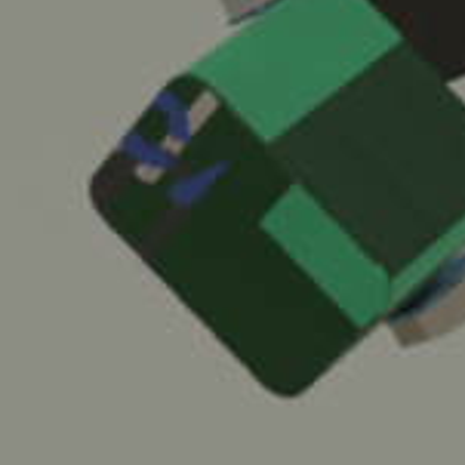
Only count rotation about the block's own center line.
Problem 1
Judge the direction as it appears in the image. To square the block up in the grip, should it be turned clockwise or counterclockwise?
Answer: Clockwise

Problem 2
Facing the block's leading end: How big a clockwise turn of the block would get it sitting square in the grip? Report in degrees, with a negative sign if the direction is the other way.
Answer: 22

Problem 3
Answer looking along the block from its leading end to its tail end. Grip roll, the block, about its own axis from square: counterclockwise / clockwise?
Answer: Counterclockwise
